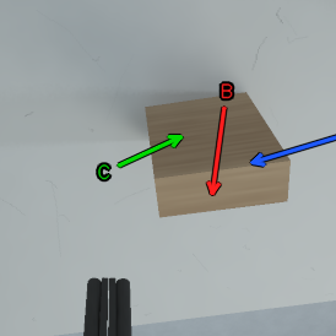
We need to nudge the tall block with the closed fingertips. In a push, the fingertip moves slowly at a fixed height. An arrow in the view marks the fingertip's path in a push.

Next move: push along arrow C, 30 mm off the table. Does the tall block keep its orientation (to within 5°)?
No.
